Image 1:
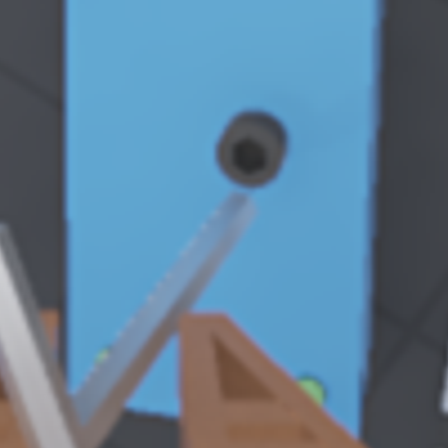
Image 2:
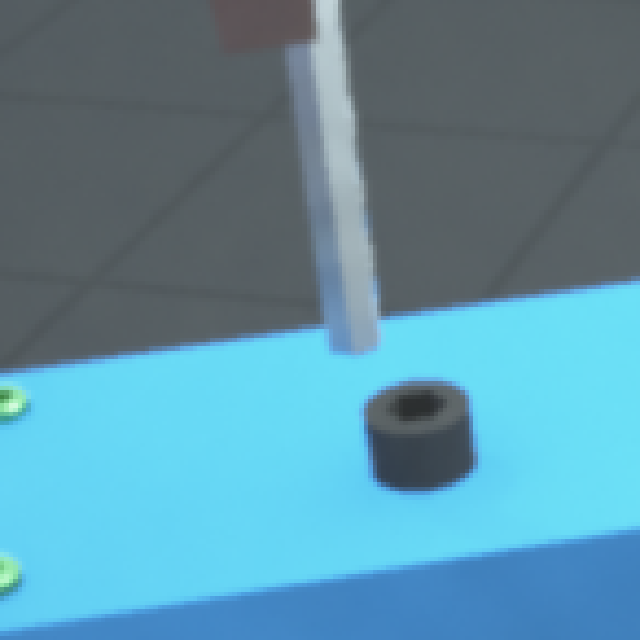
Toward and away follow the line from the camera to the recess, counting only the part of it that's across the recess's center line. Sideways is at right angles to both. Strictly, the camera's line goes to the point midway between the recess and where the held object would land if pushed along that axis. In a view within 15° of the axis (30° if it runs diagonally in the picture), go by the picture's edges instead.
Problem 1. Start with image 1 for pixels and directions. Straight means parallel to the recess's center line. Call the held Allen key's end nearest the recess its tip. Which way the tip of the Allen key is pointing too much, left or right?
It points too much to the right.
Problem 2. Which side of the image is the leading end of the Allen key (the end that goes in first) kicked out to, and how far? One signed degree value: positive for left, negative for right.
-5°
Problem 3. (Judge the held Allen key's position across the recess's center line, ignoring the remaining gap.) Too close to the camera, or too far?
Too far.
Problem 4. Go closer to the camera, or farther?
Closer.
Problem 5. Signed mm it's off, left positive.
-1.4 mm
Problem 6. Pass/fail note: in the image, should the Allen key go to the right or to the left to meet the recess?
To the left
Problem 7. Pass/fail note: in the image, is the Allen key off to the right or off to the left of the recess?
Off to the right
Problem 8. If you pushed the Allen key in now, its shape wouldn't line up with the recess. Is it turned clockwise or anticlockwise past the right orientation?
It's turned anticlockwise past it.
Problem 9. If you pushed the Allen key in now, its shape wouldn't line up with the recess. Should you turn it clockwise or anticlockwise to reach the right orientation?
Turn it clockwise.
